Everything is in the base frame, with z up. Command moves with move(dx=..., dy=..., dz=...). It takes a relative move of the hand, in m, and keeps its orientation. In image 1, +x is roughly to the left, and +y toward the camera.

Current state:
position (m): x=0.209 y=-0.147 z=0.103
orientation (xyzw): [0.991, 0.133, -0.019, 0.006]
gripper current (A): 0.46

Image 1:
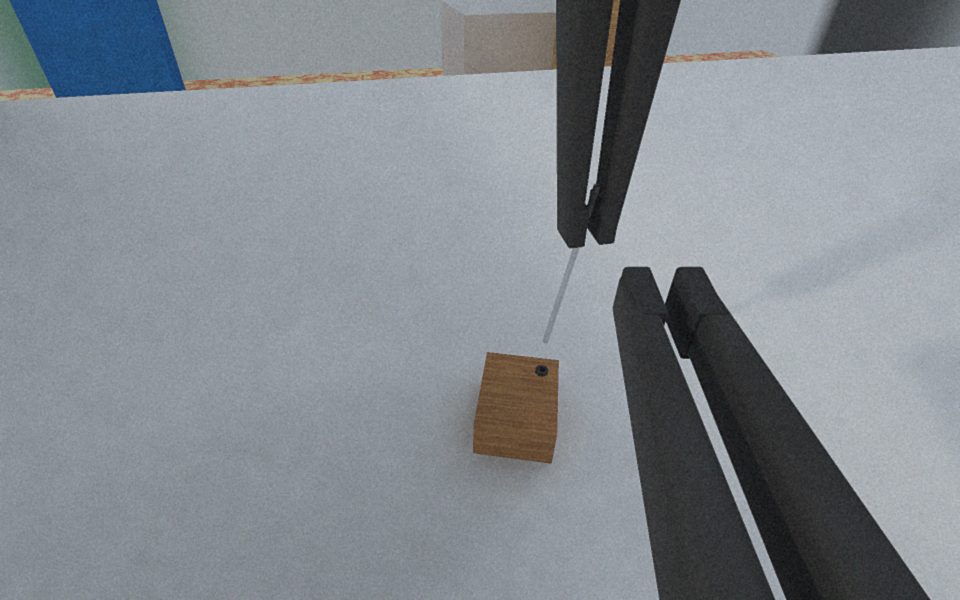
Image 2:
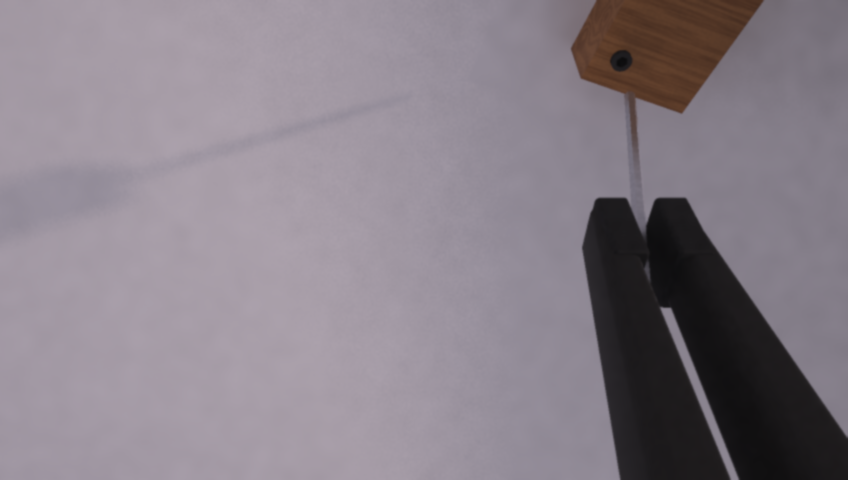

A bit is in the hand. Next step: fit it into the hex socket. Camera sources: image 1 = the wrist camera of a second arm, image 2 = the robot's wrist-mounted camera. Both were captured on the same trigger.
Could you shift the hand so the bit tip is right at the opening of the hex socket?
move(dx=0.000, dy=0.003, dz=-0.017)
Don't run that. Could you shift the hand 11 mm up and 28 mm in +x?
move(dx=0.028, dy=0.000, dz=0.011)
